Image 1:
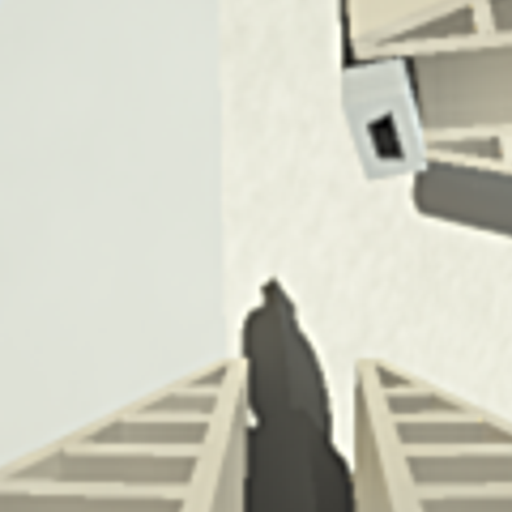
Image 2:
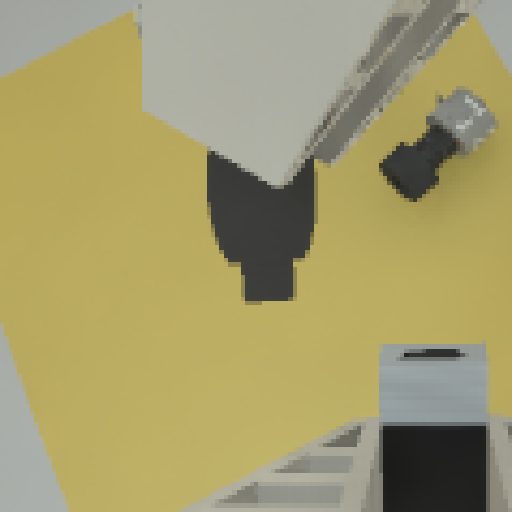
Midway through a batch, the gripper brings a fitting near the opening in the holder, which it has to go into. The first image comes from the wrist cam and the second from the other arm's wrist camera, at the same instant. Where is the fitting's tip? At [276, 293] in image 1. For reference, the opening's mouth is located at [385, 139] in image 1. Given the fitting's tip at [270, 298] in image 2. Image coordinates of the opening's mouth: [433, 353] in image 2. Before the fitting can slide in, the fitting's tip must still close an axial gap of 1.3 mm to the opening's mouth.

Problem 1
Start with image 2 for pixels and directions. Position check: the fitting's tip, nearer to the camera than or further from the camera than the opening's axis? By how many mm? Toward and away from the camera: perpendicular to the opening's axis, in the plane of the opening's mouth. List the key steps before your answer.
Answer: Image 2: tip at [270, 298], opening at [433, 353]
Image 1: tip at [276, 293], opening at [385, 139]
Let g be the gap along the axis, d the offset away from image 2's camera, and s the offset to the right in image 2
s ≈ -17.5 mm
In image 2 it looks 6.9 mm out along the axis: 0.95 g + 0.31 d + 0.03 s = 6.9
In image 1 it looks -14.2 mm across the axis (right is positive): -0.96 d - 0.26 s = -14.2
Solving: g = 1.4 mm, d = 19.5 mm
Answer: 19.5 mm further
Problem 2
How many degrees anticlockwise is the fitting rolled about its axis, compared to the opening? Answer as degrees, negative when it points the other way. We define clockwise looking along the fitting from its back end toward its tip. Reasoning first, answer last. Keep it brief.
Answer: Across its tip, its midline runs from [245, 300] to [294, 296]
Matched to the opening, that would run from [245, 298] to [294, 297]
So it's rolled about 9° anticlockwise
Answer: 9
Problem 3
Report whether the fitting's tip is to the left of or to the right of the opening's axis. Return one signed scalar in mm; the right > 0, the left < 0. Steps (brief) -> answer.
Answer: Tip at [270, 298], opening at [433, 353]
Gap along the axis ≈ 1.3 mm
Pushed straight in, it lands at [270, 308]
Its miss has a component of 159.7 px to the left
Scale that way ≈ 9.12 px/mm
Offset = 159.7 / 9.12 = 17.5 mm
Answer: -17.5
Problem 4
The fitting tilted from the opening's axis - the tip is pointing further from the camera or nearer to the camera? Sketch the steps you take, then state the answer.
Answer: If it were straight, the fitting would be seen about 75° from end-on
It's seen about 68° from end-on
Its back end leans 75 - 68 = 7° nearer to the camera, so its tip points further from the camera
Answer: Further
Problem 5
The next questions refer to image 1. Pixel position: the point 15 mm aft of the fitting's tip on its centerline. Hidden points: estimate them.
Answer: [288, 391]
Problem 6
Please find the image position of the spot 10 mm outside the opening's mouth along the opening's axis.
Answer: [389, 204]
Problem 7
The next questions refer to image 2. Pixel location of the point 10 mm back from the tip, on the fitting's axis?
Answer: [263, 217]
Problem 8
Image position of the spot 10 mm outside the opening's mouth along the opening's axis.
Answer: [431, 257]
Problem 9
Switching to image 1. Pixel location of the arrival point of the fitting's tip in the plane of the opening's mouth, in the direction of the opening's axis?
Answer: [277, 285]
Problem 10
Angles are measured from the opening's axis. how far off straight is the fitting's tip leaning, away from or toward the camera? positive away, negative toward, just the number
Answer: +2°
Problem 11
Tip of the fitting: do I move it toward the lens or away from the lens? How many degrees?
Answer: Toward the lens, 2°
